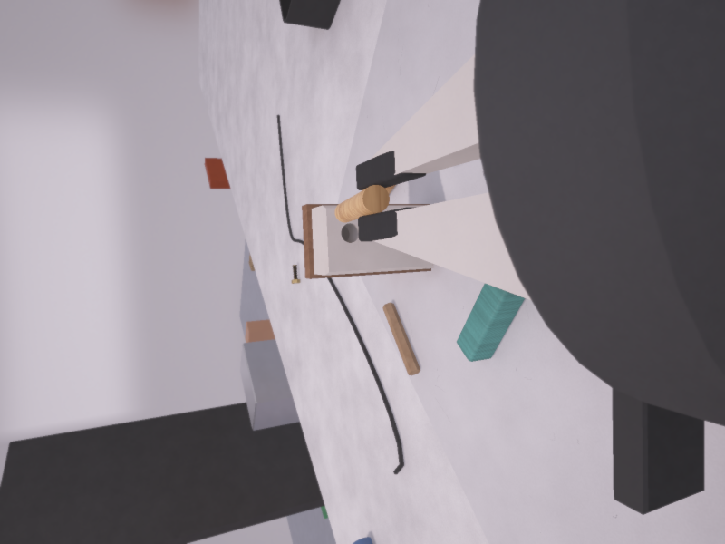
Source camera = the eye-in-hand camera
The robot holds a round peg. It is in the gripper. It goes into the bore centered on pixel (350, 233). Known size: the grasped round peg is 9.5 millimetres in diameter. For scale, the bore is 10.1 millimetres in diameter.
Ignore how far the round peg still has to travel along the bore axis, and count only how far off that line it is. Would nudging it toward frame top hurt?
Yes

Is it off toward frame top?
Yes

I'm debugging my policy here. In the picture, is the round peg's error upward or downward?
Upward

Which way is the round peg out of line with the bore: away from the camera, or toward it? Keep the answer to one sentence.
It is out of line toward the camera.

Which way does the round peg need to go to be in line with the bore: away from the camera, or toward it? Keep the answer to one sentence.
It needs to go away from the camera.

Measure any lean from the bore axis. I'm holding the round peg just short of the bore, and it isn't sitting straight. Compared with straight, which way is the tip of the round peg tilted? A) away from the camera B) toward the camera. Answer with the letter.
A

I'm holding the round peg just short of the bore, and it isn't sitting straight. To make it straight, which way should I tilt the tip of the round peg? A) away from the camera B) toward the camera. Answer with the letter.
B

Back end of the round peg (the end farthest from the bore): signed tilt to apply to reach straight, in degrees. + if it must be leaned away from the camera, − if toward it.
12°
